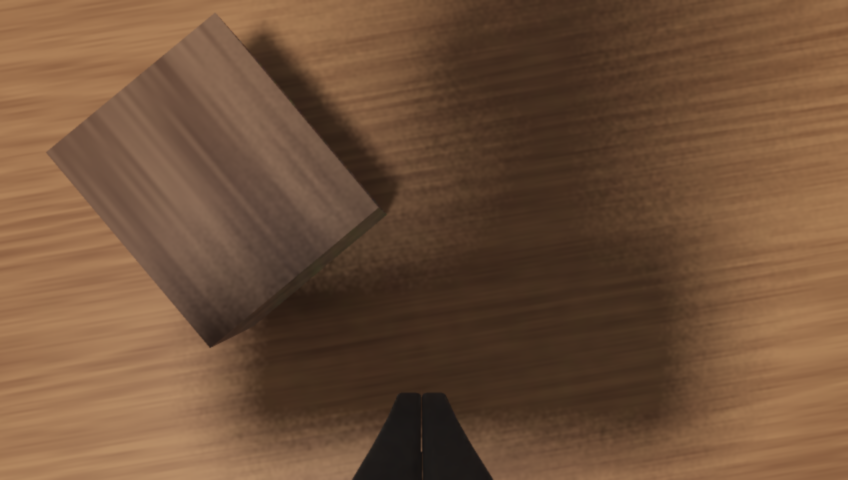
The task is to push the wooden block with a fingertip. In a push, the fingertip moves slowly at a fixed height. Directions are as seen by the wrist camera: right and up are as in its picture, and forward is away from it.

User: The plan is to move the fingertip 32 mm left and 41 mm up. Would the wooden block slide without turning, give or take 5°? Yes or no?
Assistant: Yes
